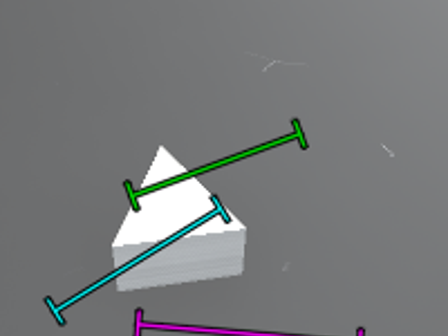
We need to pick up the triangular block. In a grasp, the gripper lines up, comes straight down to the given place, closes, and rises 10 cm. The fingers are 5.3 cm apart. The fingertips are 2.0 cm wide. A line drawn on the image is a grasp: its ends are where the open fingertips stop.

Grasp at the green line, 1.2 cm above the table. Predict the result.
A finger hits the triangular block on the way in.
